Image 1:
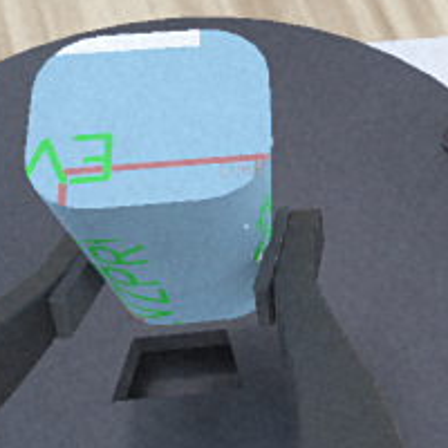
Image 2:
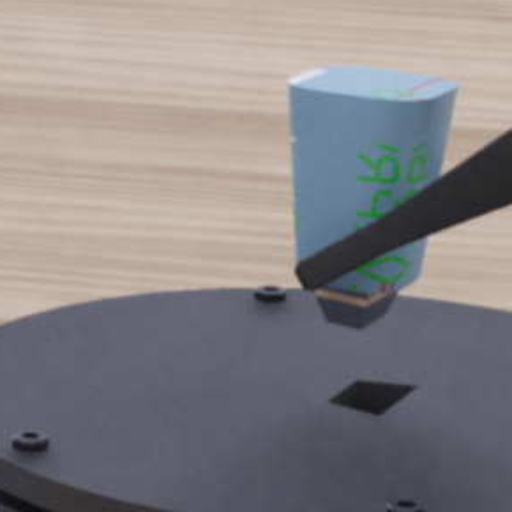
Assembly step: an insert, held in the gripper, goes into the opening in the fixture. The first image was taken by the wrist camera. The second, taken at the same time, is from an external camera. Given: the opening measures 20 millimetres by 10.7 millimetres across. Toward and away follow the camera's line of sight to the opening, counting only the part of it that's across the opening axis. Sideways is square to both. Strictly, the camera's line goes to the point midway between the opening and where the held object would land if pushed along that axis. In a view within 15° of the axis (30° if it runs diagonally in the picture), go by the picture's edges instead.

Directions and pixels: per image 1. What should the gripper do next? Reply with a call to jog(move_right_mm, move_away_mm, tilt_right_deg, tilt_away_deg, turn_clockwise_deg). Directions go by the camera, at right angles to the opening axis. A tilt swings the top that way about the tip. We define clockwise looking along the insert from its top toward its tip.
jog(-8.0, -3.3, -2, 1, 1)
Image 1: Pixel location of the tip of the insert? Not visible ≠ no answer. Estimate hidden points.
(205, 290)
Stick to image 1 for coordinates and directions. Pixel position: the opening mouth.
(178, 363)
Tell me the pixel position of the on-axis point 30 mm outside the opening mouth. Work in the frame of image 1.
(130, 263)
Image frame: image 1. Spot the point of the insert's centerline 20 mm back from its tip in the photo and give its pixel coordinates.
(182, 216)
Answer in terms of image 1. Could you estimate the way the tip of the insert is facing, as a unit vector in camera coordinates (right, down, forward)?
[-0.05, 0.55, 0.83]
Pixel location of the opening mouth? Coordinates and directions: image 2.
(370, 395)
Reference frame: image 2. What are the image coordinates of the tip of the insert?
(354, 319)
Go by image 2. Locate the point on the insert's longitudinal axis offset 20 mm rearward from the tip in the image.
(363, 207)
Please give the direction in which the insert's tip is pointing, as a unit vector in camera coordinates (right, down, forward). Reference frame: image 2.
[-0.06, 0.97, 0.25]
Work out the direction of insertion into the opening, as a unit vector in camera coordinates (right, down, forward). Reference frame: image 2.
[-0.04, 0.96, 0.28]
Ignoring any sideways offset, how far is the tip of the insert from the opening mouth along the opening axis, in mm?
11.4 mm
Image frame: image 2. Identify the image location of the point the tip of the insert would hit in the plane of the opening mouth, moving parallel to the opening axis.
(350, 381)
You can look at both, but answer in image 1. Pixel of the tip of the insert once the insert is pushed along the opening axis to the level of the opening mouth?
(219, 326)
